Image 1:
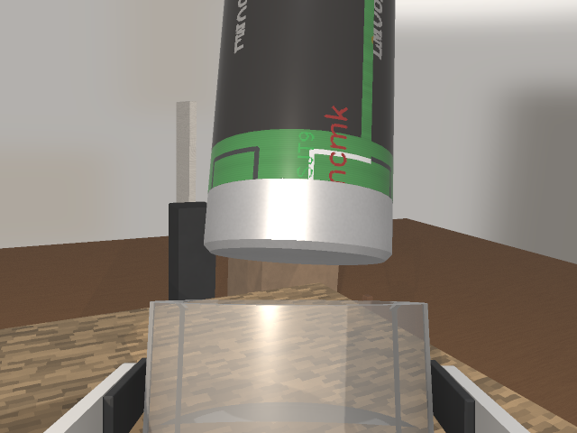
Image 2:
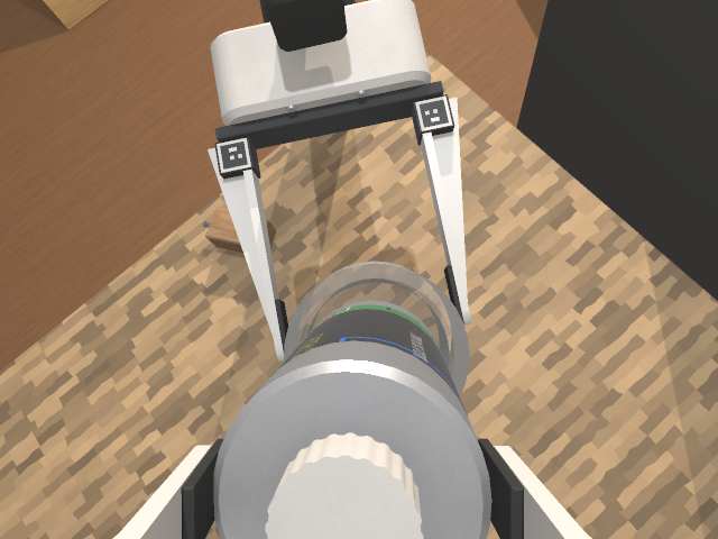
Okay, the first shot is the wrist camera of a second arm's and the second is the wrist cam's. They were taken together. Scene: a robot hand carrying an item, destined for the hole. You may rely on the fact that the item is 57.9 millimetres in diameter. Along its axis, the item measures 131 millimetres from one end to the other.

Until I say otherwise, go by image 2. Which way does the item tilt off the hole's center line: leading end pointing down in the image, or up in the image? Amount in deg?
up, 1 deg
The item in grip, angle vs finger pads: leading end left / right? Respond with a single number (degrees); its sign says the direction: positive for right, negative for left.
4
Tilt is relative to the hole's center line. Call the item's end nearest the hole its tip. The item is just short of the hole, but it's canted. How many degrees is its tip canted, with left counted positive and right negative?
-3°
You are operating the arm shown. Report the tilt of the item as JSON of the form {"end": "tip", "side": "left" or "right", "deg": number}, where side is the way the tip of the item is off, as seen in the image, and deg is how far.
{"end": "tip", "side": "right", "deg": 3}
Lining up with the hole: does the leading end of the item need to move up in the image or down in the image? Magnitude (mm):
up, 3.2 mm
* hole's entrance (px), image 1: (288,301)
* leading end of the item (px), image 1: (296,257)
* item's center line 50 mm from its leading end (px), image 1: (304,106)
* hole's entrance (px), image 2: (376,356)
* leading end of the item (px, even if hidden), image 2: (371,370)
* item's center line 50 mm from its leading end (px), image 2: (365,405)
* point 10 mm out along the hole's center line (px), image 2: (376,360)
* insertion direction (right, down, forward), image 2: [0.03, -0.02, 1.00]
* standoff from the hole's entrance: 13.4 mm
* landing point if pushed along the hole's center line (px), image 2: (371,363)
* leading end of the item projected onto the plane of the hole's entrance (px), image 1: (296,301)
